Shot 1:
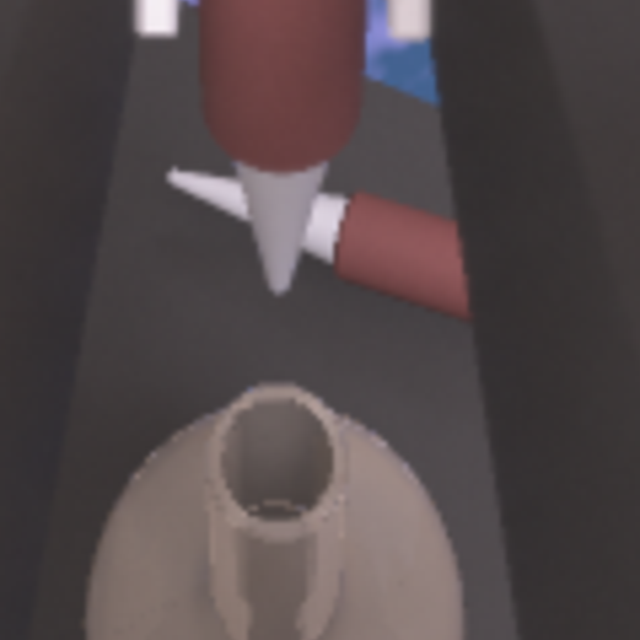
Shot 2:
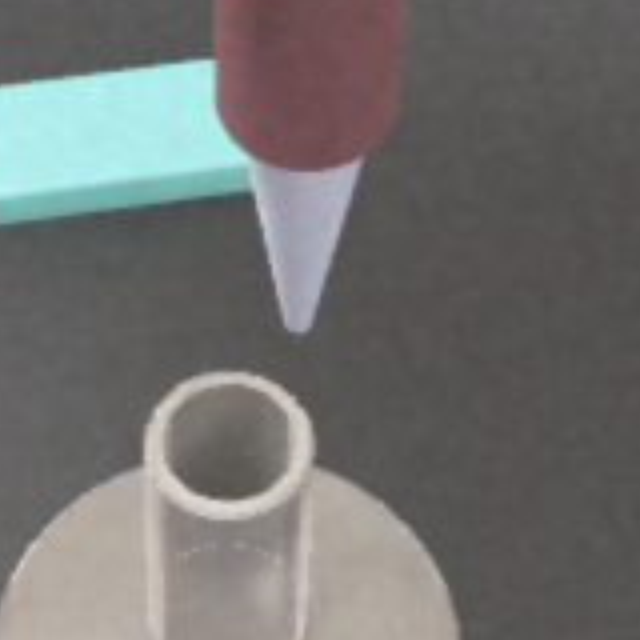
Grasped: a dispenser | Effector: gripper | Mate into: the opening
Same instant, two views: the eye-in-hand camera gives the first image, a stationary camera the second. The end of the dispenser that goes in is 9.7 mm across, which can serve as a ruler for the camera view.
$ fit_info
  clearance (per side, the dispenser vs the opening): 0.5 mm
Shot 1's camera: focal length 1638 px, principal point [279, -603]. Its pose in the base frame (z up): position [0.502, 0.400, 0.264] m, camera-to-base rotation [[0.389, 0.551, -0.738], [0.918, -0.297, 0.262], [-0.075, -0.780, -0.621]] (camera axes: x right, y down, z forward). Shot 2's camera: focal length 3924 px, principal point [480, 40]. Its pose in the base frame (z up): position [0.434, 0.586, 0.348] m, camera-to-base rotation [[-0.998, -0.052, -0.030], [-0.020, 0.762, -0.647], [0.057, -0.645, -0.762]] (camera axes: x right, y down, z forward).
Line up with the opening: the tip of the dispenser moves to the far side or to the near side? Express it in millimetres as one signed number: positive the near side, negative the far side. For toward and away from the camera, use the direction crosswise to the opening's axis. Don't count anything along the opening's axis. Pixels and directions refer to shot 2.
-2
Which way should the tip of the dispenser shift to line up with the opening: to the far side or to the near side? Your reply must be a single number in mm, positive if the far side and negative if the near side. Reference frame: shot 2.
2
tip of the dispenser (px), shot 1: [278, 281]
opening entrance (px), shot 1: [277, 457]
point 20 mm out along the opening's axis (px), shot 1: [278, 361]
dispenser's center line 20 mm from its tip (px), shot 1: [280, 162]
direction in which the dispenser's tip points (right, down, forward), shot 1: [-0.01, 0.80, 0.59]
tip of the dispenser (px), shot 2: [297, 321]
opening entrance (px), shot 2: [229, 442]
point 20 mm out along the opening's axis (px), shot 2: [230, 311]
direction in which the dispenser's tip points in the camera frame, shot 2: [-0.06, 0.57, 0.82]
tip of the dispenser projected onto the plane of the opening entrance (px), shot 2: [292, 469]
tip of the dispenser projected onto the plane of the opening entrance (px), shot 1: [277, 394]
